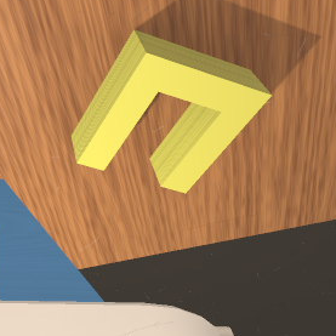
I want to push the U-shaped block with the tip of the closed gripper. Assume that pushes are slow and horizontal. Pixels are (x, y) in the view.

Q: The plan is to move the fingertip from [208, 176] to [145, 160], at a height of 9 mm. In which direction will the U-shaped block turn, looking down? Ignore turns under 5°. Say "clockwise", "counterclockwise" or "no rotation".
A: clockwise
